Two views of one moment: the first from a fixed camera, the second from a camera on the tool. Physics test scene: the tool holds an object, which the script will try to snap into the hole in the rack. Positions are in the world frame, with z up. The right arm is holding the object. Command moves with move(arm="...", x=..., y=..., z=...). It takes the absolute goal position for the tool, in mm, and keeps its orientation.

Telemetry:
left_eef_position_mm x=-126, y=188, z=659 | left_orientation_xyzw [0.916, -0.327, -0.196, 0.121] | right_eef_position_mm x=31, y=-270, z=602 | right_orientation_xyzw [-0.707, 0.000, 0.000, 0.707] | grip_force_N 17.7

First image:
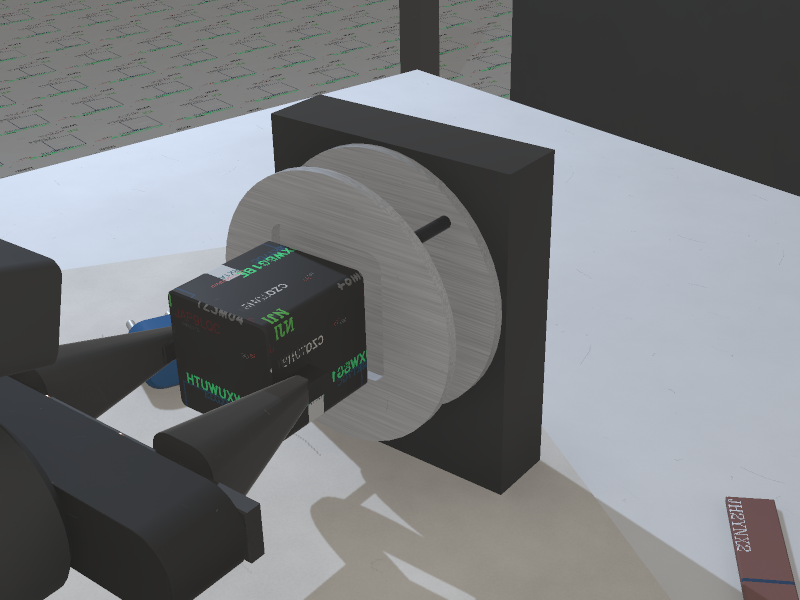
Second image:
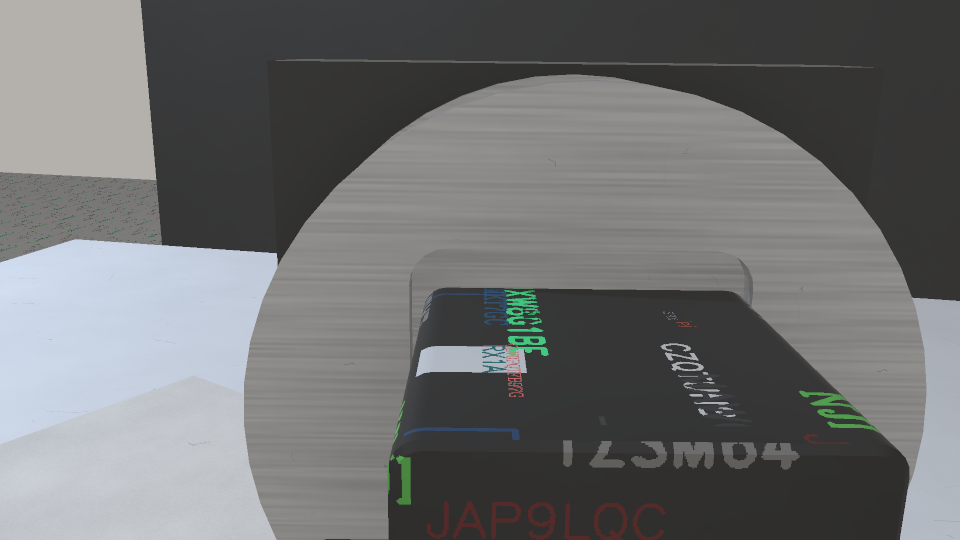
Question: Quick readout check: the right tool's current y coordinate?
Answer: -270 mm
